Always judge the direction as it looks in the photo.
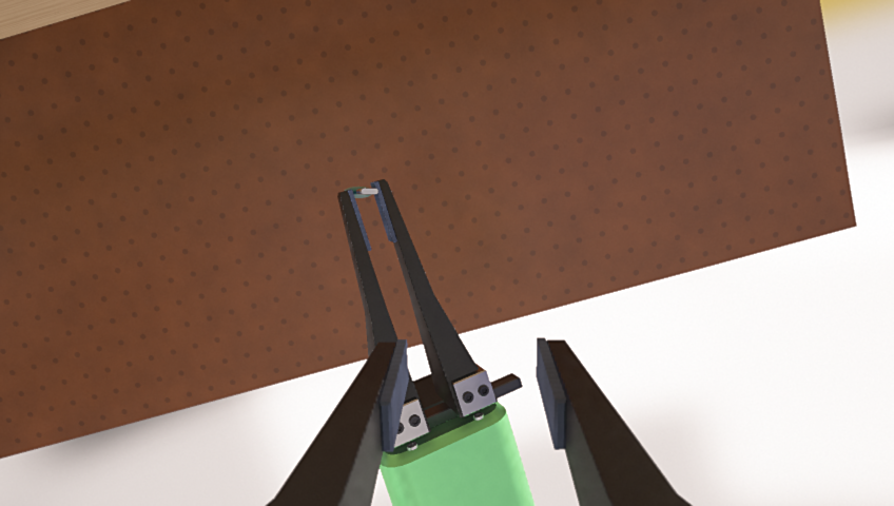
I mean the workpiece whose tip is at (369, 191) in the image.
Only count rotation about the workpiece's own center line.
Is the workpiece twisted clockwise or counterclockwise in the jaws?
clockwise
